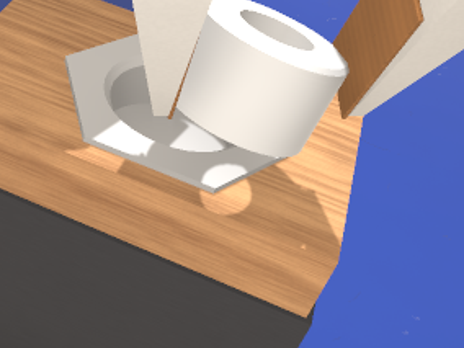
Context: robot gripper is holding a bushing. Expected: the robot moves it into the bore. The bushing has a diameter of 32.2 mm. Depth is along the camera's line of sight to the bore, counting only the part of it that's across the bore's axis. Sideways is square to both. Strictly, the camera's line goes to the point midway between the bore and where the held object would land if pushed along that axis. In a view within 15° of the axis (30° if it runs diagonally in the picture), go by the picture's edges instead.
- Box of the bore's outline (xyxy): [112, 58, 248, 145]
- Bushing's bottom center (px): [231, 111]
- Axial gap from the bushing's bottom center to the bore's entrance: 14.3 mm
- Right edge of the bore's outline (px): [248, 122]
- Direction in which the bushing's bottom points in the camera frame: [-0.36, 0.83, 0.43]
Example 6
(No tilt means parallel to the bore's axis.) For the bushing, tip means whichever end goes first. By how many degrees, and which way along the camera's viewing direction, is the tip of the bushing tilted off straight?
14° toward the camera
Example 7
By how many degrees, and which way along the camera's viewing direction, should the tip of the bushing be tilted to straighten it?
14° away from the camera
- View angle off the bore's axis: 55°
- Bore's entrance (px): [180, 99]
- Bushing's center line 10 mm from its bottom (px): [253, 71]
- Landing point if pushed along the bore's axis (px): [212, 161]
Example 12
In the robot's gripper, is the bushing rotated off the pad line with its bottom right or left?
Left
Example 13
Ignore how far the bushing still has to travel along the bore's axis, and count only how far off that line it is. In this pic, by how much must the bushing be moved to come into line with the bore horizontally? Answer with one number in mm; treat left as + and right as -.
+11.6 mm
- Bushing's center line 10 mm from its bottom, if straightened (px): [246, 74]
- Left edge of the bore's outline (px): [114, 76]
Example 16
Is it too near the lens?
Yes
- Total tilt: 16°
